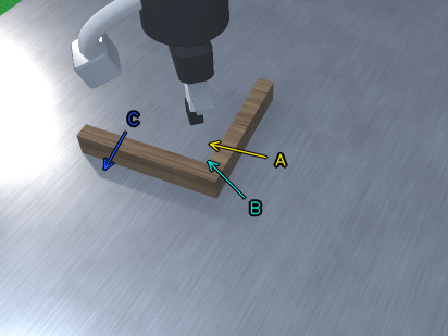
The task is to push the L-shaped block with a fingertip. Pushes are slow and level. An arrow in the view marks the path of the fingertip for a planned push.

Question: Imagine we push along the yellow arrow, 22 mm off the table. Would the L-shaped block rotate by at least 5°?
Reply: No
